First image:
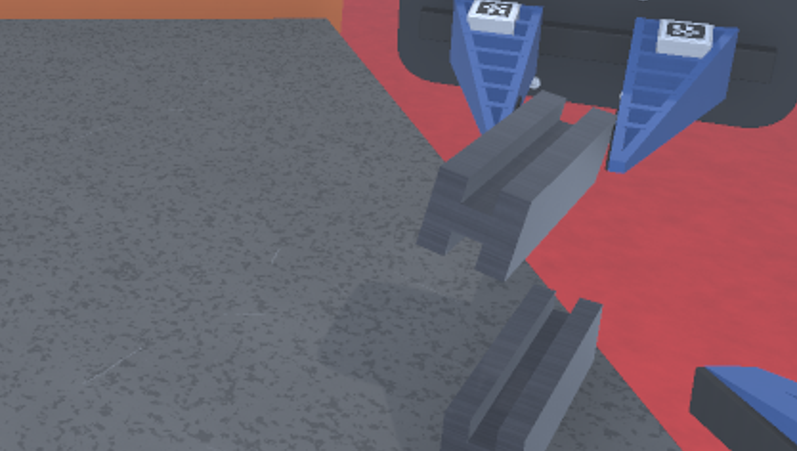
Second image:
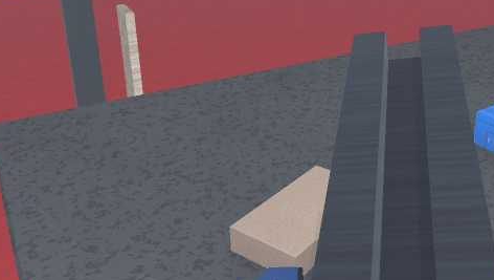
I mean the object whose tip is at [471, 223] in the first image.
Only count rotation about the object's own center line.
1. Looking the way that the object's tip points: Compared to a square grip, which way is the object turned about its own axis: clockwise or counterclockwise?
Counterclockwise

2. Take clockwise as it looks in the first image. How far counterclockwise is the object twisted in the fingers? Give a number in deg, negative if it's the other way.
-10

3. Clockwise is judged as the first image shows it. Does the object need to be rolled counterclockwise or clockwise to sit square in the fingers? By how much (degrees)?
Counterclockwise, 10°
